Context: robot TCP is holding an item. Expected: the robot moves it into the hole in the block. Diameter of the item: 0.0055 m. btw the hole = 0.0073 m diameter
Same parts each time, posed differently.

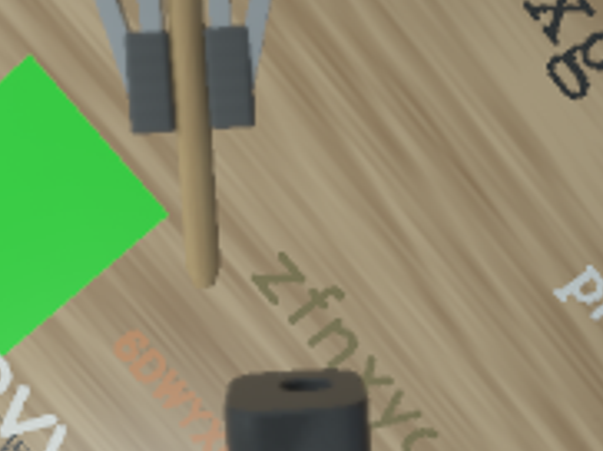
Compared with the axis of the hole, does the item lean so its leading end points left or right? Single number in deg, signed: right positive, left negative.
0
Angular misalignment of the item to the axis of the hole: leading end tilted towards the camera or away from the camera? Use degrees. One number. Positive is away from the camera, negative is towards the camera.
0
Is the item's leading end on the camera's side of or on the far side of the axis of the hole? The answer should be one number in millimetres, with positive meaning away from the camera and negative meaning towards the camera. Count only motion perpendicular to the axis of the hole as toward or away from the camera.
22.7
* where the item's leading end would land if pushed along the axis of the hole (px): (209, 355)
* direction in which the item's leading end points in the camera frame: [0.06, 0.98, 0.18]

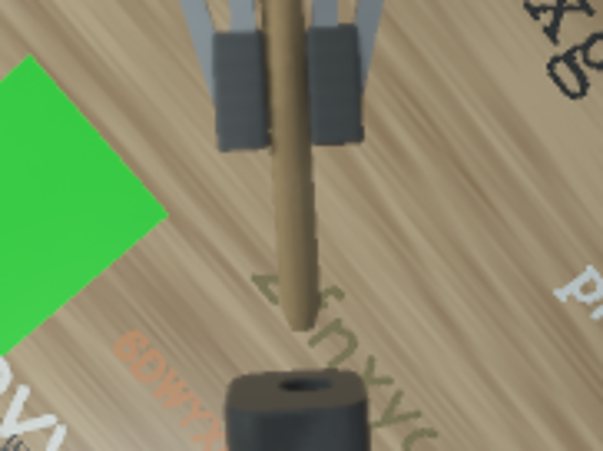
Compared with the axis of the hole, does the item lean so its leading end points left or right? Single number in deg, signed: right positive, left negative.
0
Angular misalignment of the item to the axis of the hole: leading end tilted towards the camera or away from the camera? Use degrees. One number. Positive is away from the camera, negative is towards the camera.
-1
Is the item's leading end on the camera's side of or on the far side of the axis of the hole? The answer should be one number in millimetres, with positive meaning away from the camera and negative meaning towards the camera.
-4.7
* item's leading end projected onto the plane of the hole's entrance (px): (305, 392)
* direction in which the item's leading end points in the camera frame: [0.07, 0.98, 0.17]

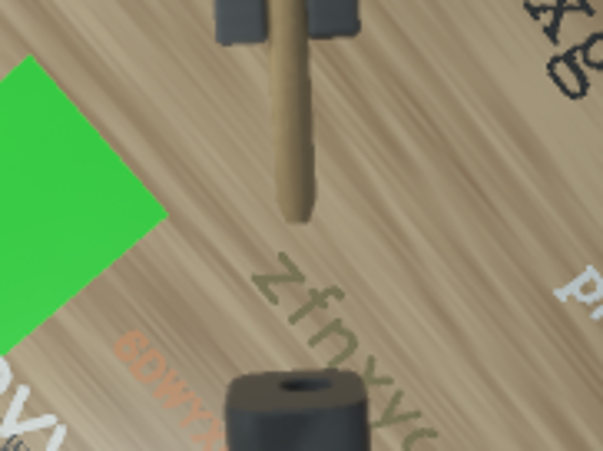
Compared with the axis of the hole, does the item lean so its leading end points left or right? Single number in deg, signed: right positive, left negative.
0
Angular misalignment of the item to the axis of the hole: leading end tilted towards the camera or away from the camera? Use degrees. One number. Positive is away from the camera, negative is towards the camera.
0
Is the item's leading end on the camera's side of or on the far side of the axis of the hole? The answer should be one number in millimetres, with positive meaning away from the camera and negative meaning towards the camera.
0.0
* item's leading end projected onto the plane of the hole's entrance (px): (306, 384)
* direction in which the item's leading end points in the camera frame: [0.06, 0.98, 0.18]

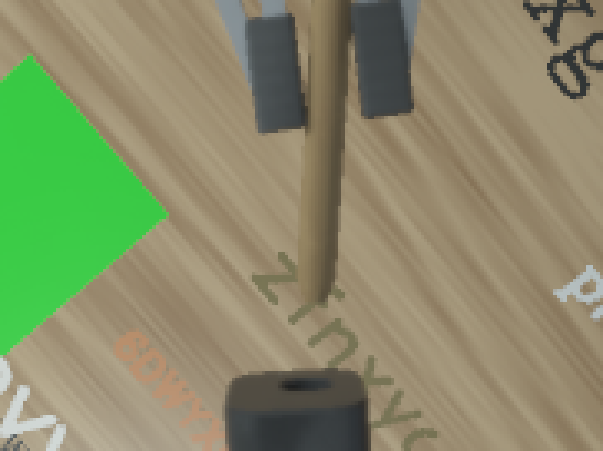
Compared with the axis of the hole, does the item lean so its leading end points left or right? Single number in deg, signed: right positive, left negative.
-6
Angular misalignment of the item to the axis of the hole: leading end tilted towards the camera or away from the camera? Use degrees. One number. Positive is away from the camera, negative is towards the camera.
0
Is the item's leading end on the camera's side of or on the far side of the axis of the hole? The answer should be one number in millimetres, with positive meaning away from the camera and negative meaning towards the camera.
1.6
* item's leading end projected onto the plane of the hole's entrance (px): (319, 380)
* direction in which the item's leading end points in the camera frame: [-0.05, 0.98, 0.18]

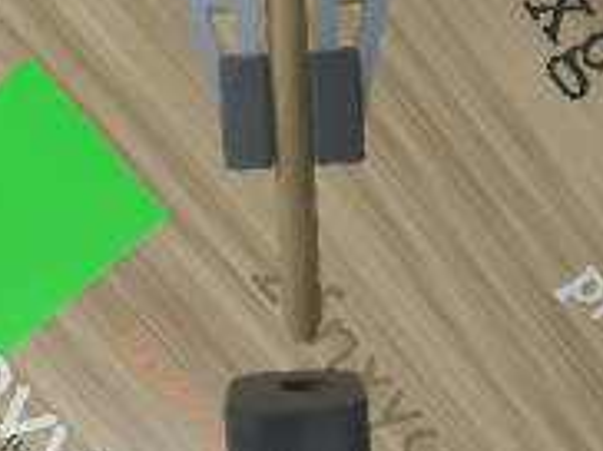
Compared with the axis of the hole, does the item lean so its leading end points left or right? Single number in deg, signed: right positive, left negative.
0
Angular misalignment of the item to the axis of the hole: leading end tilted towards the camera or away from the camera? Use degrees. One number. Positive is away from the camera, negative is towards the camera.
0
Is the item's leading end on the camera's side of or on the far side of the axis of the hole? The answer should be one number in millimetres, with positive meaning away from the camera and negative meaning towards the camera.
0.7
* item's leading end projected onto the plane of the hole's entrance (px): (306, 383)
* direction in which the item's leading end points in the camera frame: [0.06, 0.98, 0.18]

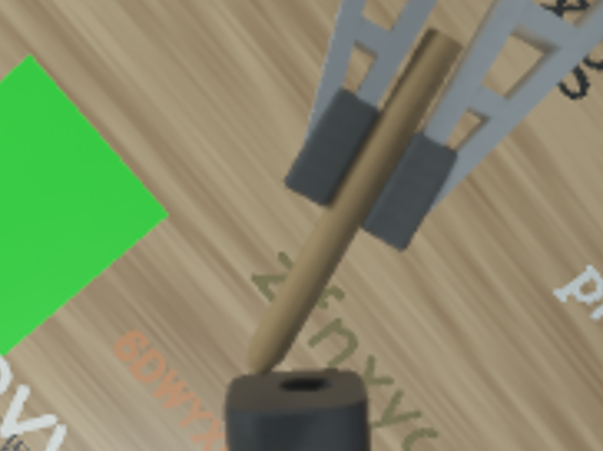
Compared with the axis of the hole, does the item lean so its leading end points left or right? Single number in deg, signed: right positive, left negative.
-33
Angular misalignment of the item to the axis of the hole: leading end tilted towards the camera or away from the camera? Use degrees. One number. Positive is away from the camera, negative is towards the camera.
-2
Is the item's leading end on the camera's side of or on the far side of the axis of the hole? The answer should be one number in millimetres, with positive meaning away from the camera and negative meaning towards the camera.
0.2
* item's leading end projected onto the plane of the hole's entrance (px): (256, 386)
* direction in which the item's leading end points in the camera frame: [-0.49, 0.86, 0.14]

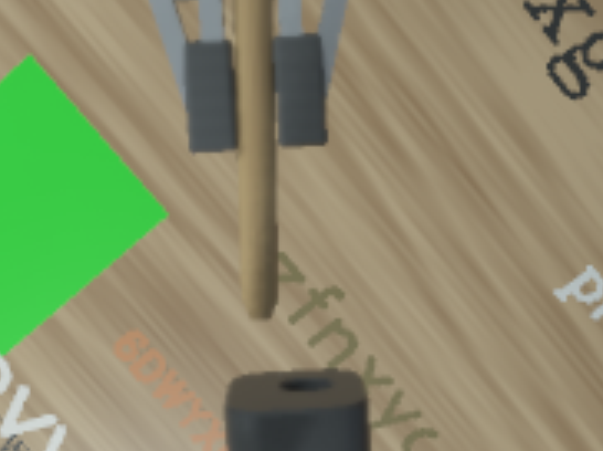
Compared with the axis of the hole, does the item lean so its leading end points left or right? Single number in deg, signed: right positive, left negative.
-2
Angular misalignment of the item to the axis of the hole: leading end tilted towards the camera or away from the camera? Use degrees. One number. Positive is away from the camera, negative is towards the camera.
1
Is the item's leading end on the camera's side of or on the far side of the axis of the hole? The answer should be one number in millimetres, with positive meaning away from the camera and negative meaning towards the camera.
7.0
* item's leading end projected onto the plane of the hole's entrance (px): (264, 375)
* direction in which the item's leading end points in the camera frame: [0.03, 0.98, 0.20]

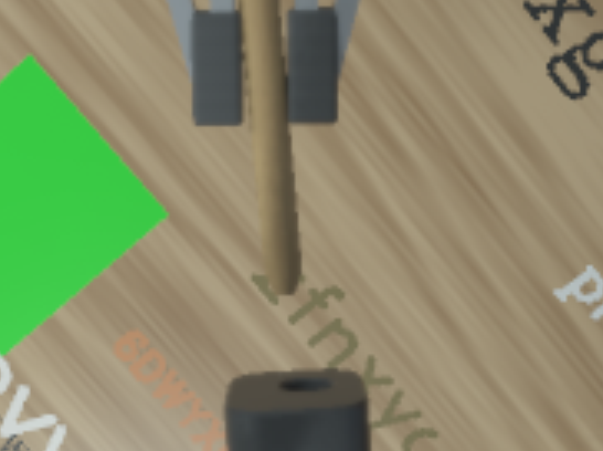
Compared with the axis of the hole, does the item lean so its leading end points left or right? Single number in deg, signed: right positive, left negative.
2
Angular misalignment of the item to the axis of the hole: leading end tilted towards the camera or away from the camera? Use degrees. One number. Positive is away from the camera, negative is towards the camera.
7
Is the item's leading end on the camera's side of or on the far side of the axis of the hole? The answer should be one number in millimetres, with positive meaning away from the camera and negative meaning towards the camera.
6.6
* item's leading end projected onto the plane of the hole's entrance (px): (289, 374)
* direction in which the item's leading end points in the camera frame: [0.10, 0.95, 0.29]
